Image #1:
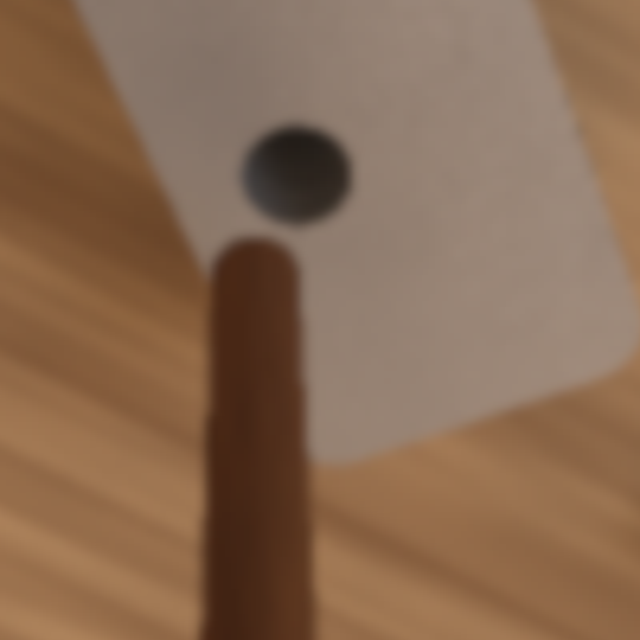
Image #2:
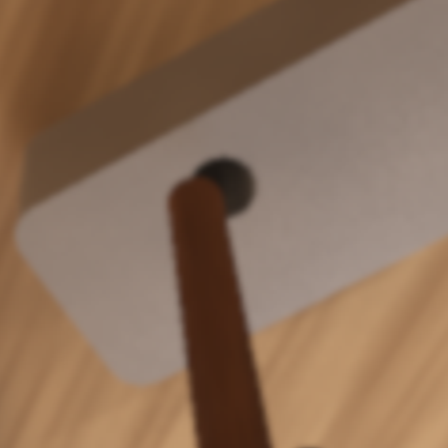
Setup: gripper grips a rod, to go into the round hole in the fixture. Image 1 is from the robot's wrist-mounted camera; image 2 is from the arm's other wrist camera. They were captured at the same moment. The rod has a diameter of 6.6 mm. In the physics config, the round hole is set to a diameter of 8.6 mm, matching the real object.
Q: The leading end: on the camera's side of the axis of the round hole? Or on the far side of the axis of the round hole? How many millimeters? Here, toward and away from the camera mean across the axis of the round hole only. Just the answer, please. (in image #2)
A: Camera's side, 3.3 mm

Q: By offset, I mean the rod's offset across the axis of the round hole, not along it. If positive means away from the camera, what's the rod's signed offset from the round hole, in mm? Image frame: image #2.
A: -3.3 mm

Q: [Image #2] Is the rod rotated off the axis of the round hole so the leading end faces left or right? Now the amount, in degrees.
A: 0 deg

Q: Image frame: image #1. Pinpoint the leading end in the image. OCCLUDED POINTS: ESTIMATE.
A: [255, 269]

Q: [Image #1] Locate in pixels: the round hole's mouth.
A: [296, 176]

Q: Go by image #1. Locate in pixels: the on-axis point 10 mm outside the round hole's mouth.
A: [299, 237]

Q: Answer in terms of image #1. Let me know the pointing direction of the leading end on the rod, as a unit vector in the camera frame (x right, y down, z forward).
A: [-0.06, -0.48, 0.88]

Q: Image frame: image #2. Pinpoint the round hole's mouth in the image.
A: [222, 188]

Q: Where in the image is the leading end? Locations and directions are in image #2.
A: [194, 199]

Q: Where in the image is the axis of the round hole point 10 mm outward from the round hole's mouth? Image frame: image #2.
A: [229, 225]

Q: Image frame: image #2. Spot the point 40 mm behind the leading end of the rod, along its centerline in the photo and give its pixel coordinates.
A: [225, 392]

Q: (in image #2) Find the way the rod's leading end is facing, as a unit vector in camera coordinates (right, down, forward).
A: [-0.12, -0.59, 0.80]

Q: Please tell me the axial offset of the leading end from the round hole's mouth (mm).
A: 8.1 mm

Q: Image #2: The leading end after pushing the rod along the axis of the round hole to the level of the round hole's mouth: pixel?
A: [189, 169]

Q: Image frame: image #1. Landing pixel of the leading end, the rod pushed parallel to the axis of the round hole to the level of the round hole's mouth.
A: [255, 218]
